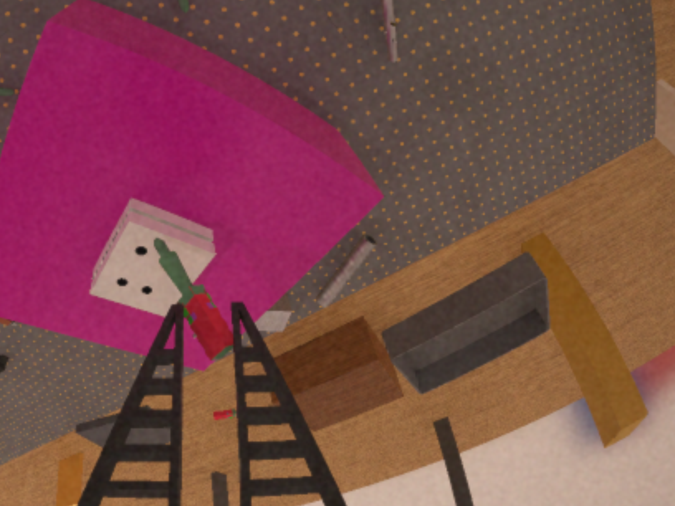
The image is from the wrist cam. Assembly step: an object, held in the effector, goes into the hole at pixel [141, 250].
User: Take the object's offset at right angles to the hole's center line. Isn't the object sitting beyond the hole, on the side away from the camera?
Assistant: No
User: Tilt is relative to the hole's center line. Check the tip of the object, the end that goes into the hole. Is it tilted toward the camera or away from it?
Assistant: Toward the camera
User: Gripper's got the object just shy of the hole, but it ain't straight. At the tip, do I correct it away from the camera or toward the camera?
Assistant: Away
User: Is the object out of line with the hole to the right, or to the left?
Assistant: right
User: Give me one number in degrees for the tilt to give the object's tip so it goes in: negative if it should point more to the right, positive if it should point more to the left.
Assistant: -27°
